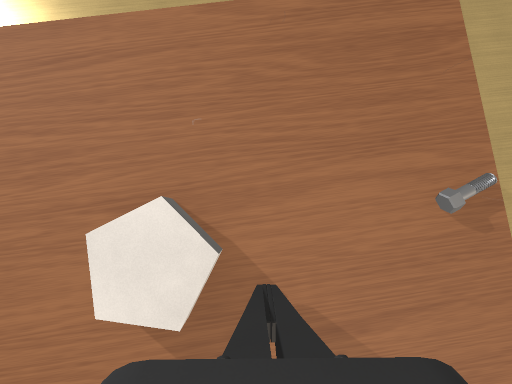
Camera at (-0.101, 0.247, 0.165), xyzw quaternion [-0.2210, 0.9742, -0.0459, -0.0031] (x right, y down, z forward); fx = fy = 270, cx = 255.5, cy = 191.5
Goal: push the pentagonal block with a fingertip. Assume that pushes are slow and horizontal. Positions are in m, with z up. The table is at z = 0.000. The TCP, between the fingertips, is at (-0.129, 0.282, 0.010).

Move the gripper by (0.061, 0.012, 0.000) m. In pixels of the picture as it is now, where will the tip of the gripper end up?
(159, 264)

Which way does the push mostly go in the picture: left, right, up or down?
left

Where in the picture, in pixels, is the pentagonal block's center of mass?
(155, 262)

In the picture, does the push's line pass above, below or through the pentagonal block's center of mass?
Through it

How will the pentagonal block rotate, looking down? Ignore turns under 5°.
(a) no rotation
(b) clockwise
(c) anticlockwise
a
